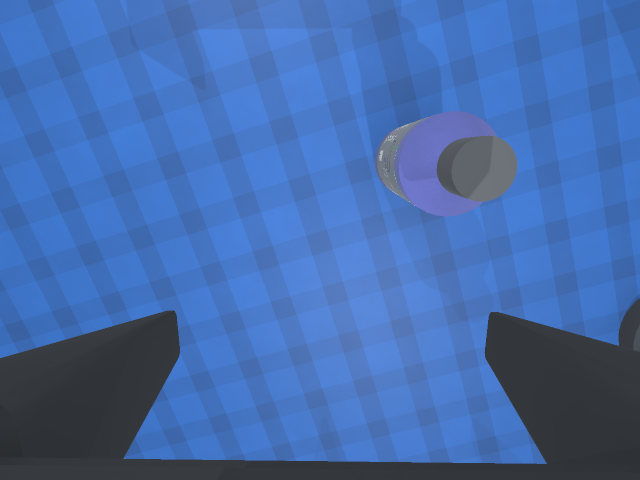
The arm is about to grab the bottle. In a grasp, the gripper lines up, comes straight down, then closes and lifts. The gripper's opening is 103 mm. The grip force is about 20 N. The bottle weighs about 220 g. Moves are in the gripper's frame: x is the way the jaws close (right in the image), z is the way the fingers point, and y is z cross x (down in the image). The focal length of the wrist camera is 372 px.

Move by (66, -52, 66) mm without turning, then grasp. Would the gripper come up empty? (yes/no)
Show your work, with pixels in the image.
Open fingertips: (359, 167) and (579, 167)
Their height above the table: 133 mm
Way in: clear.
The fingers overlap it by 16 mm from their tips.
Width at the pads: 27 mm
Once gripped, the pads press on it head-on.
Weight: about 220 g
Center of mass: (429, 163), 1 mm horizontally from the middle of where it's gripped
The pads can hold that.
Answer: no

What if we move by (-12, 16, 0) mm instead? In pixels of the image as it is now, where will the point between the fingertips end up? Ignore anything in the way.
(297, 377)

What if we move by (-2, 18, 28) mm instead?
(326, 340)
